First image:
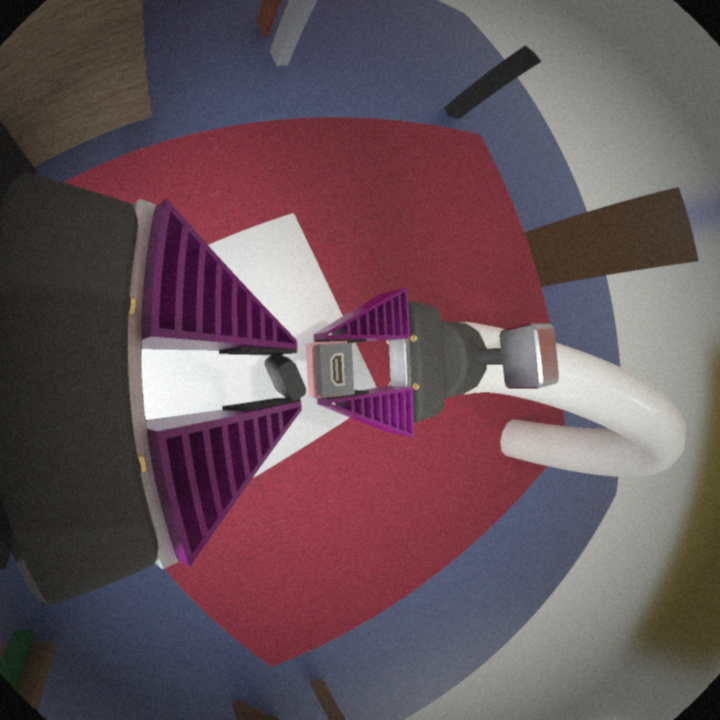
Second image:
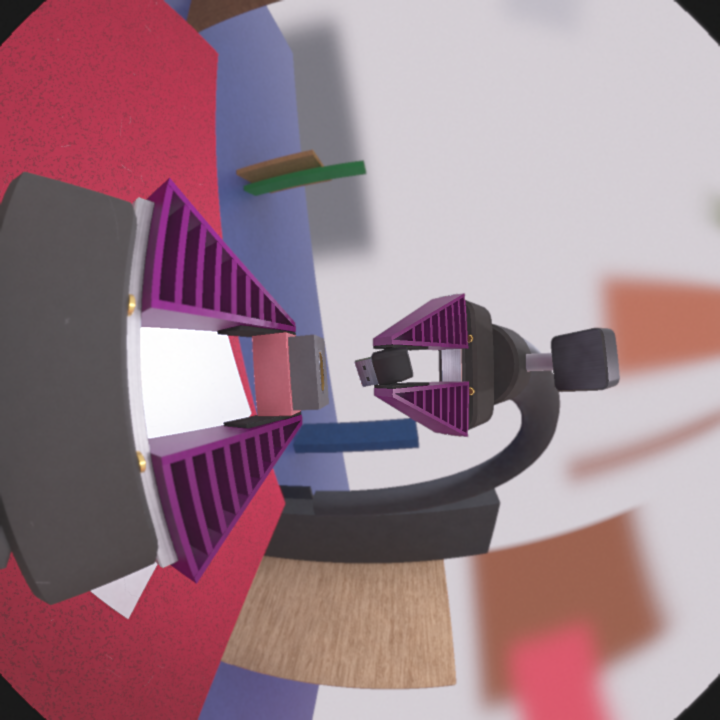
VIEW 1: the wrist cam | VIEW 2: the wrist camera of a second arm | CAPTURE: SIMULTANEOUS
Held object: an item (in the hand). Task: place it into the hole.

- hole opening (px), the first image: [337, 369]
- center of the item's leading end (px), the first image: [272, 370]
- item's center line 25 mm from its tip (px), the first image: [292, 380]
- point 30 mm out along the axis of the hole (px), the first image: [361, 371]
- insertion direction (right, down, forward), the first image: [-0.41, 0.01, 0.91]
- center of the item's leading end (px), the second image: [358, 373]
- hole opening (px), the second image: [321, 371]
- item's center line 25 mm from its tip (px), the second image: [407, 362]
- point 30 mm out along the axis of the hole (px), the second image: [400, 365]
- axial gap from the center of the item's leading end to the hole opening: 10.5 mm
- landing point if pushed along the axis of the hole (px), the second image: [338, 374]
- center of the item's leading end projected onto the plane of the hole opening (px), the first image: [269, 369]

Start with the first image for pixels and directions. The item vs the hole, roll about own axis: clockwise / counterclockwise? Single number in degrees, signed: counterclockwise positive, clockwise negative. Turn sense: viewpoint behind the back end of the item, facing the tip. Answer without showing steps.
23

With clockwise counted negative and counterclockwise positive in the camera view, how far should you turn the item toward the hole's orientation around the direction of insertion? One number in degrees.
-23°

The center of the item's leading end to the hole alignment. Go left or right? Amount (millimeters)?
right, 35.0 mm

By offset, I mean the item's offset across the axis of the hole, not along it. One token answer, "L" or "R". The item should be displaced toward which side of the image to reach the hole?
R

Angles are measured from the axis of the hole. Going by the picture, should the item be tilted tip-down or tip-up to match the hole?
tip-down

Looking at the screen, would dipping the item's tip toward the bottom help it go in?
Yes
